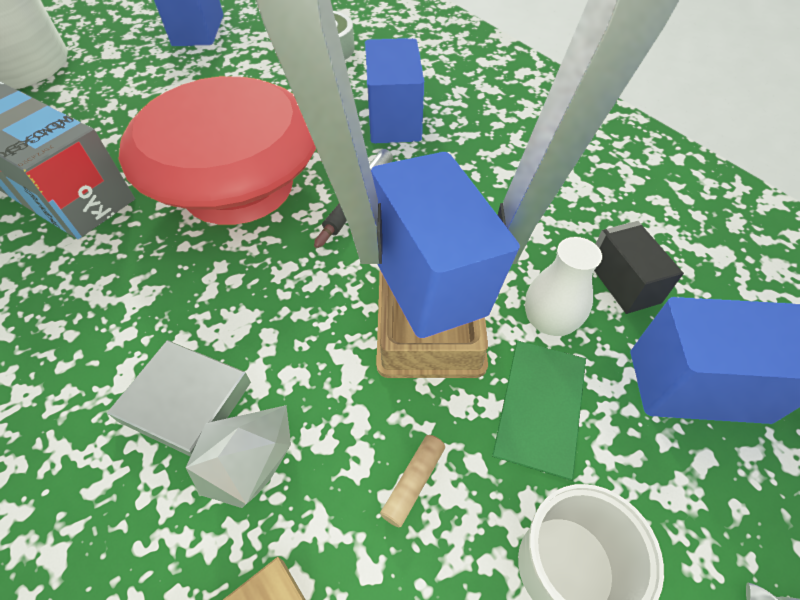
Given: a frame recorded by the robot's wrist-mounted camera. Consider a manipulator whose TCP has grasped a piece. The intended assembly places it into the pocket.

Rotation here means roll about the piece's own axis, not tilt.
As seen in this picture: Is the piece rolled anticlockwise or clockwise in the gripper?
anticlockwise
